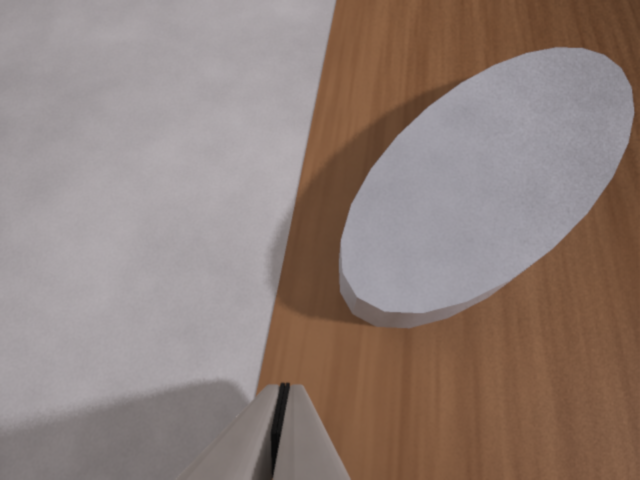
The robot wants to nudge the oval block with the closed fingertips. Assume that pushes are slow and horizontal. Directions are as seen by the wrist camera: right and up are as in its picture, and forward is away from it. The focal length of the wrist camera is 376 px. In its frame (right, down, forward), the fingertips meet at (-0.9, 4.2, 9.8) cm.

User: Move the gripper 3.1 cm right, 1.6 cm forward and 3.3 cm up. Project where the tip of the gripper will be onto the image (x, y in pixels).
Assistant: (391, 271)

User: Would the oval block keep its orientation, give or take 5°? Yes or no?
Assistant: Yes

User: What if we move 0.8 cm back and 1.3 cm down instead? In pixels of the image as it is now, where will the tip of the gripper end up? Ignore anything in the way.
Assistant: (282, 471)
